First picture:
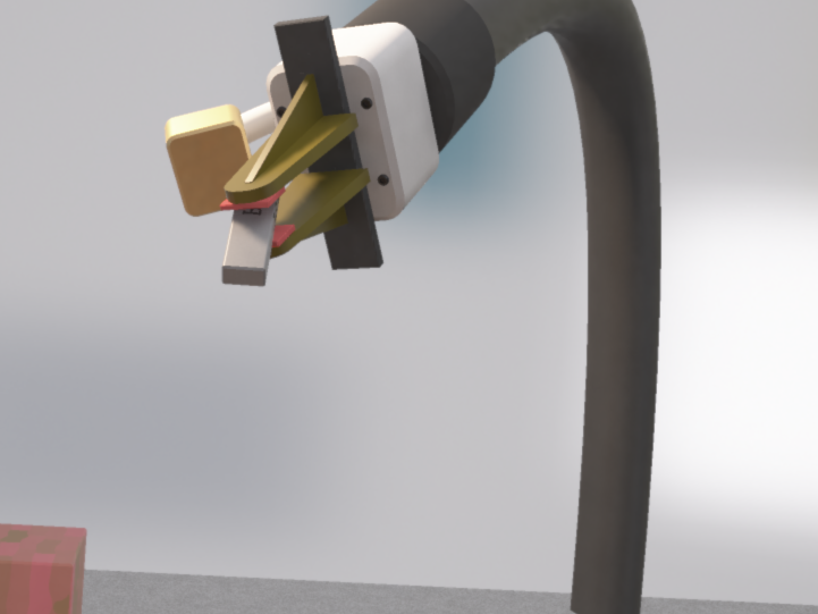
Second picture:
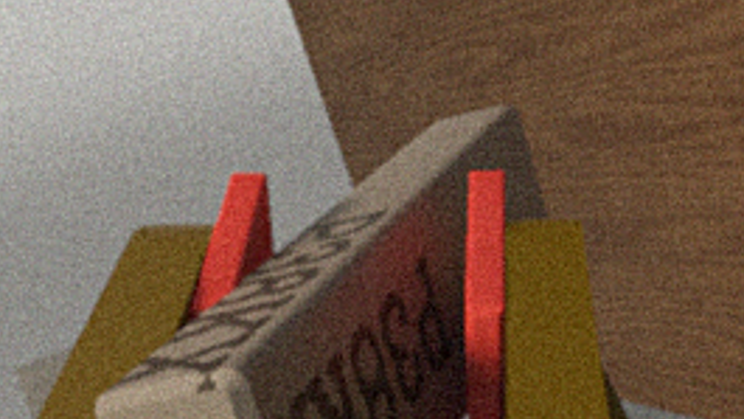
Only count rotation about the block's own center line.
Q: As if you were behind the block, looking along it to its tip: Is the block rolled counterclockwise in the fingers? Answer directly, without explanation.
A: Yes
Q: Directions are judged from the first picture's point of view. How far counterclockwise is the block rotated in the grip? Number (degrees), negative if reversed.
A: -16
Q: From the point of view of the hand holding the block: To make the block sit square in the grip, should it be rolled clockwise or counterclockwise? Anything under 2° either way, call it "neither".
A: Clockwise
